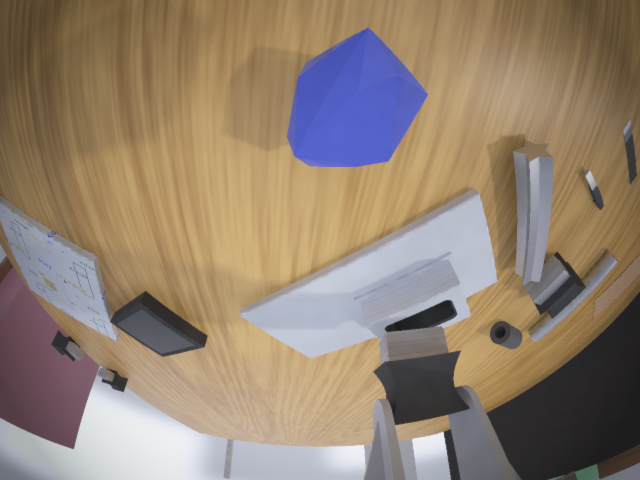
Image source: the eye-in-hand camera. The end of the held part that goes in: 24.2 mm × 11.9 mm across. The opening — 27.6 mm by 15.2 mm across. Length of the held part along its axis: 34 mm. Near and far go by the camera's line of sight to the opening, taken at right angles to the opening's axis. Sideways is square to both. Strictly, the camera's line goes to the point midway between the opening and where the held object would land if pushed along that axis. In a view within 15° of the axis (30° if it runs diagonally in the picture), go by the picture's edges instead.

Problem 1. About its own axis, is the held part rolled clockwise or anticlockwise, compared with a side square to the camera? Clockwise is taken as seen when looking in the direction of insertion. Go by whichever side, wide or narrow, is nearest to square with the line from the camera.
clockwise
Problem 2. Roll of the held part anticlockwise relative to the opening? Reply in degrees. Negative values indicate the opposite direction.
-35
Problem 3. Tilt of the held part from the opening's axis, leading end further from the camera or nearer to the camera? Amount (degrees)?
12° nearer
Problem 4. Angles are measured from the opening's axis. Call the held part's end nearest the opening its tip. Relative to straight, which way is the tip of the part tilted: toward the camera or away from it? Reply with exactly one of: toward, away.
toward
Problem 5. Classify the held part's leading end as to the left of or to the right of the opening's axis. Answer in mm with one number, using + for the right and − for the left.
-6
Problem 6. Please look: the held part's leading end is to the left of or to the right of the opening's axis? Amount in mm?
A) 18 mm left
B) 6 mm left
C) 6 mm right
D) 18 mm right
B
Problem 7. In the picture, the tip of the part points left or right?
right
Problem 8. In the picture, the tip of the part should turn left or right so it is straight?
left
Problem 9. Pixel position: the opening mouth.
(422, 322)
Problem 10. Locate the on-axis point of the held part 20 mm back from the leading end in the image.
(417, 382)
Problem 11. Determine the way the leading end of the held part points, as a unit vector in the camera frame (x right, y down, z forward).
[-0.02, -0.79, 0.62]
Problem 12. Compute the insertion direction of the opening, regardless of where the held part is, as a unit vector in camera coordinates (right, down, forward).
[-0.01, -0.63, 0.78]
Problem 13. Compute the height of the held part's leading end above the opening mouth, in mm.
4
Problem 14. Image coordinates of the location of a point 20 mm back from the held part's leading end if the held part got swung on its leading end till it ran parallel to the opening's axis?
(421, 380)
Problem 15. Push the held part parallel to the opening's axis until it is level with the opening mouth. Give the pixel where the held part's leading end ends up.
(408, 324)
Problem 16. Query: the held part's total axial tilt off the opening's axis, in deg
13
